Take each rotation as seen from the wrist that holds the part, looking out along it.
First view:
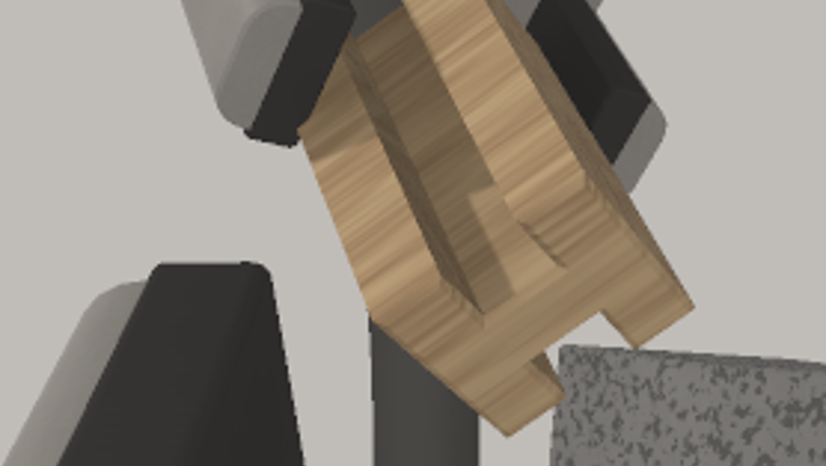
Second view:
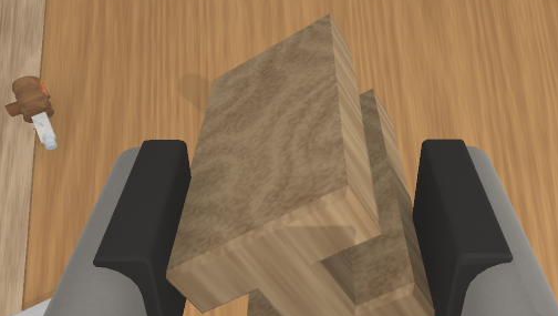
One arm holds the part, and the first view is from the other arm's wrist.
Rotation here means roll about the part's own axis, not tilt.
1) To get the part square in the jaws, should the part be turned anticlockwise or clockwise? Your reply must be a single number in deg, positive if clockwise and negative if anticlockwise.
31
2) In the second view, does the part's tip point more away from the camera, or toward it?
away
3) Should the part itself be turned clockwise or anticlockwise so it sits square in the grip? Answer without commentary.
clockwise
